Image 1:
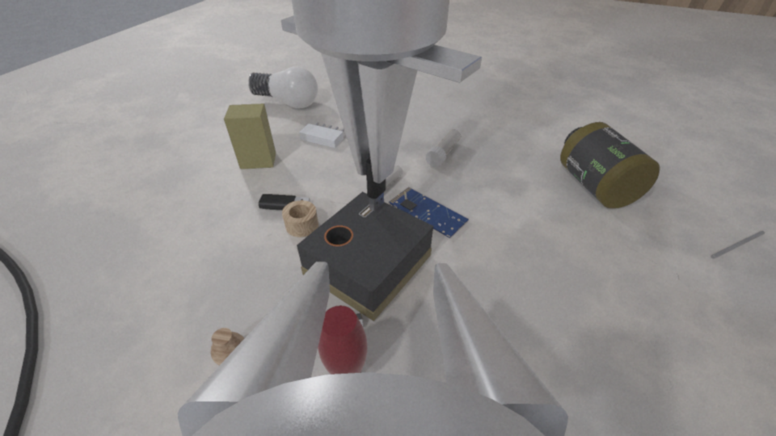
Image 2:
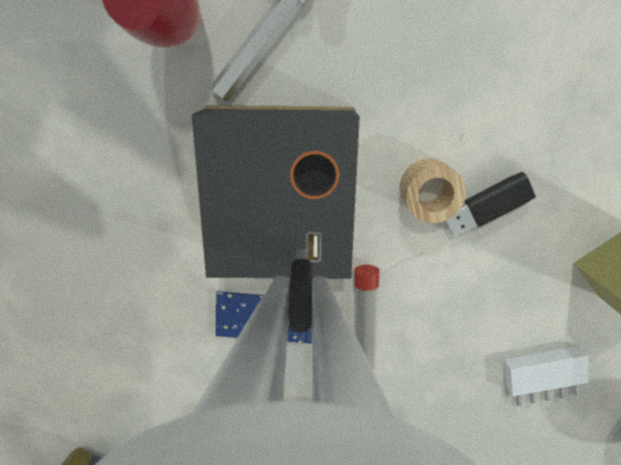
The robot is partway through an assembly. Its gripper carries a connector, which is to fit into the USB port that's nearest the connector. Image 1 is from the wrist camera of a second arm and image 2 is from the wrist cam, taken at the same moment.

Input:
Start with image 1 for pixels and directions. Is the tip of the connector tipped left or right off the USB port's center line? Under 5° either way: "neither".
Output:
neither

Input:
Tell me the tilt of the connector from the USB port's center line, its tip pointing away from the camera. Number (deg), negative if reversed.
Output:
0.0

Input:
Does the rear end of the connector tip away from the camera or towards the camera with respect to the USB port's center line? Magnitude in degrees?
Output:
0.0°

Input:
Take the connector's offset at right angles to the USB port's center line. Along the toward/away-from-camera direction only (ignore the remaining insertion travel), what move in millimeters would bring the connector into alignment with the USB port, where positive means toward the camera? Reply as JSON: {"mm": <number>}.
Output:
{"mm": 1}

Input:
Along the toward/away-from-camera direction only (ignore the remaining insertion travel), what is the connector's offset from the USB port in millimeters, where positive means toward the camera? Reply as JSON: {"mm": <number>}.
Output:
{"mm": -1}
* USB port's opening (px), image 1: (367, 210)
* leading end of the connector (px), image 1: (376, 205)
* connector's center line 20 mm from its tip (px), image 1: (376, 183)
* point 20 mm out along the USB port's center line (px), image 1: (366, 189)
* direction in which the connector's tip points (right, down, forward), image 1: [-0.01, 0.72, 0.70]
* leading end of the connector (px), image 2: (302, 261)
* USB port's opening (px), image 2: (313, 247)
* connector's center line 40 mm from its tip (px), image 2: (300, 313)
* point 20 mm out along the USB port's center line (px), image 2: (313, 268)
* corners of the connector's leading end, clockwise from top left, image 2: (296, 248), (307, 248), (307, 274), (296, 274)
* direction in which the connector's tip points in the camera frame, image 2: [0.00, -0.37, 0.93]
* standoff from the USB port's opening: 4 mm
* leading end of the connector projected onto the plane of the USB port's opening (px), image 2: (302, 258)
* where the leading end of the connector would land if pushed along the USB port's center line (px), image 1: (376, 209)

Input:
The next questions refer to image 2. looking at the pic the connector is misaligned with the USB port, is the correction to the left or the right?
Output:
to the right

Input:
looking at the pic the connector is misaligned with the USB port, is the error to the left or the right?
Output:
to the left
